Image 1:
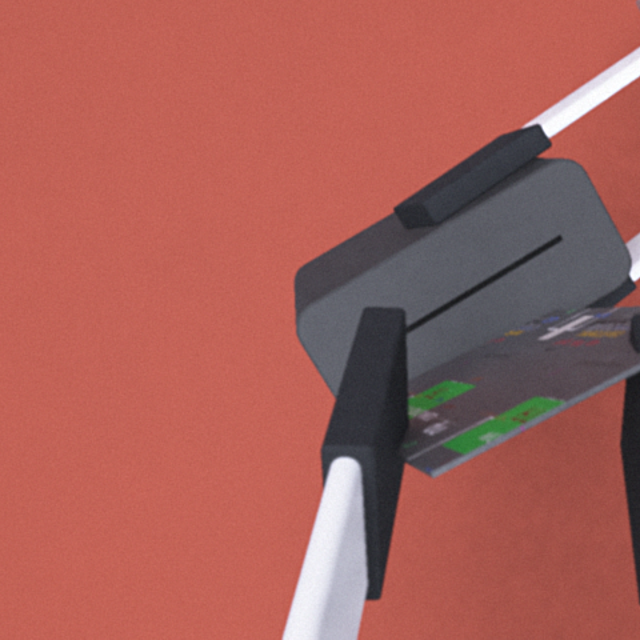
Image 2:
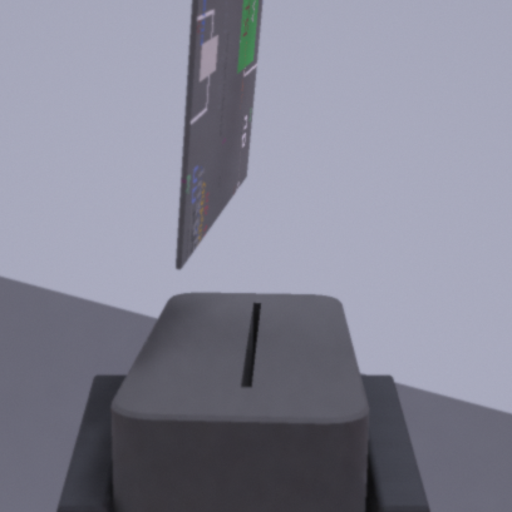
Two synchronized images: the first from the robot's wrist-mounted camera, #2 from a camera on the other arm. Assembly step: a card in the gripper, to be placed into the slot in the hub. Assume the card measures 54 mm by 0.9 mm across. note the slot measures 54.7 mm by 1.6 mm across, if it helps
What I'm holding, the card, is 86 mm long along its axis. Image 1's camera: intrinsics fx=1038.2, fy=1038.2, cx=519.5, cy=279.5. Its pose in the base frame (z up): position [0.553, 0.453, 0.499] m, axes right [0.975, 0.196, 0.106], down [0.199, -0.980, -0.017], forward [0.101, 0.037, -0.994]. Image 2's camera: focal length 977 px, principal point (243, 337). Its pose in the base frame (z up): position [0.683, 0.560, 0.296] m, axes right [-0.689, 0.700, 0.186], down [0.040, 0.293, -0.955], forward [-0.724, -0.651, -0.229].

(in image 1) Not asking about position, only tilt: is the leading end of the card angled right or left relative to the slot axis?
Left
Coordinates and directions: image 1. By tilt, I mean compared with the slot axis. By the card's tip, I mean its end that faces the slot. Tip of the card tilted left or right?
Left
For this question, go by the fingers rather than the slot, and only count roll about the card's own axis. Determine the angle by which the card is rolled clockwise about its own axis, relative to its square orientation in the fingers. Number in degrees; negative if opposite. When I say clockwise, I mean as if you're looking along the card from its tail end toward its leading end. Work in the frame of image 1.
-26.3
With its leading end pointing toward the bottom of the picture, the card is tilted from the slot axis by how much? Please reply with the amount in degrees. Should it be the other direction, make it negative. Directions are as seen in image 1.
9.4
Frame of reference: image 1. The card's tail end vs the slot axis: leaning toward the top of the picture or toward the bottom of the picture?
Up
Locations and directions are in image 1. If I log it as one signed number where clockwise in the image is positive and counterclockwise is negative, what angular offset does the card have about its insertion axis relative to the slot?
7.7°
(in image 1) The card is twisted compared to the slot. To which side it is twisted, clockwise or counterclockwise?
Clockwise
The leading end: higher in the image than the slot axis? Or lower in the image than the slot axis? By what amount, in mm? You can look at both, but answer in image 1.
Lower, 11.6 mm
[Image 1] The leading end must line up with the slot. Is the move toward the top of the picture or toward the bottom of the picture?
Up
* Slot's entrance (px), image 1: (462, 297)
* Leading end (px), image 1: (446, 364)
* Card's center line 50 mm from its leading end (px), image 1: (522, 373)
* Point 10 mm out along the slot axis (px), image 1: (469, 303)
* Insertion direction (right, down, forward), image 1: [-0.22, -0.12, 0.97]
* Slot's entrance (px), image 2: (252, 338)
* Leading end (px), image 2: (216, 217)
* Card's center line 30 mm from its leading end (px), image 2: (230, 38)
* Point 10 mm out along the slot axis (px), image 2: (253, 279)
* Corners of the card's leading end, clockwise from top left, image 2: (241, 178), (245, 179), (183, 267), (177, 266)
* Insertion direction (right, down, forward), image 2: [-0.01, 0.97, 0.25]
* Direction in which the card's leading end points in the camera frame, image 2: [-0.09, 0.90, 0.42]
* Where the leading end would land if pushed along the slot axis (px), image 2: (215, 321)
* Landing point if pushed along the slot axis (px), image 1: (434, 347)
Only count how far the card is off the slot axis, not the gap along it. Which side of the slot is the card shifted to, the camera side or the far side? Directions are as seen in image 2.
The far side, 11.7 mm.
